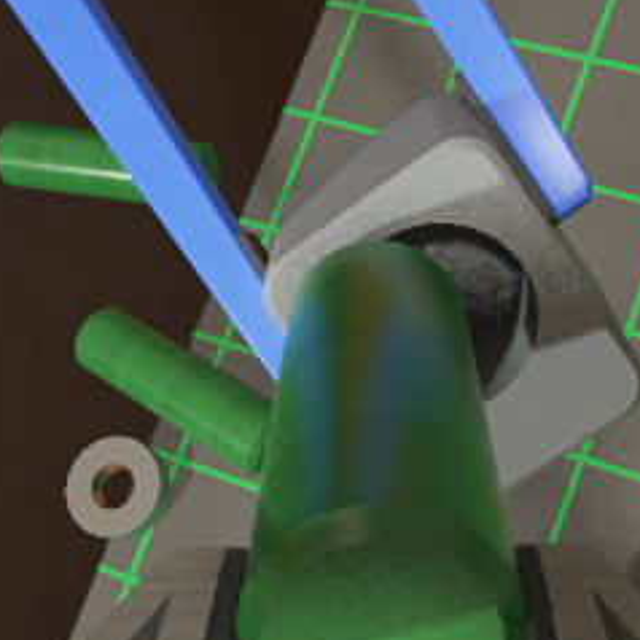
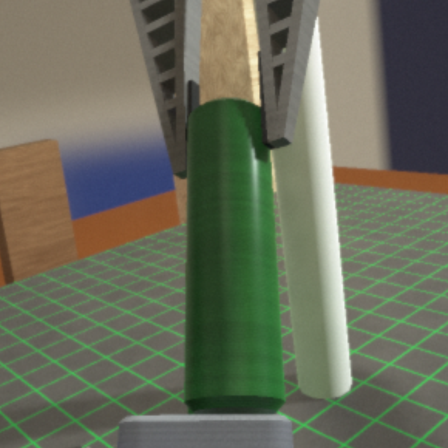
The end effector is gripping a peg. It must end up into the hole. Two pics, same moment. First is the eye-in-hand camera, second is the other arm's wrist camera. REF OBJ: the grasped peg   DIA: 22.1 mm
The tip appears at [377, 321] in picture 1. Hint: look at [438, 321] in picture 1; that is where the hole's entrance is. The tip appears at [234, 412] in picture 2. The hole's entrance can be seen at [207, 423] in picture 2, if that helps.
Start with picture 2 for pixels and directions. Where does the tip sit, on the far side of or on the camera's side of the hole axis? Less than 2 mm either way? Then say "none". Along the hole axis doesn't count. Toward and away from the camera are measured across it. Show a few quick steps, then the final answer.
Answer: Picture 2: tip at [234, 412], hole at [207, 423]
Picture 1: tip at [377, 321], hole at [438, 321]
Let g be the gap along the axis, d the offset away from picture 2's camera, and s the offset to the right in picture 2
s ≈ 6.1 mm
In picture 2 it looks 2.1 mm out along the axis: 1.0 g - 0.09 d = 2.1
In picture 1 it looks -1.2 mm out along the axis: 0.31 g + 0.86 d + 0.41 s = -1.2
Solving: g = 1.7 mm, d = -4.9 mm
=> camera's side

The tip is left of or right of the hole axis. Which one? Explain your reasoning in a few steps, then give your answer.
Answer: Tip at [234, 412], hole at [207, 423]
Gap along the axis ≈ 1.7 mm
Pushed straight in, it lands at [235, 420]
Its miss has a component of 27.8 px right
Scale that way ≈ 4.57 px/mm
Offset = 27.8 / 4.57 = 6.1 mm
=> right

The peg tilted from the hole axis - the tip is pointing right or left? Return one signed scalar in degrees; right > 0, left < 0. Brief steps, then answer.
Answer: Tip at [234, 412]
50 mm back along its center line: [230, 202]
If it were straight, that would be at [229, 202]
The difference has a component of 0.5 px right
At about 3.95 px/mm, that's 0.5 / 3.95 = 0.1 mm
Its rear end leans asin(0.1 / 50) = 0° that way
=> 0
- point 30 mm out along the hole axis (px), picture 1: [450, 408]
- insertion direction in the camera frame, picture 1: [0.00, -0.39, 0.92]
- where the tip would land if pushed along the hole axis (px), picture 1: [376, 317]

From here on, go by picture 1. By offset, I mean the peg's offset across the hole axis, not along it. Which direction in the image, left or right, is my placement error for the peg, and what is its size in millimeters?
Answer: Left, 7.7 mm
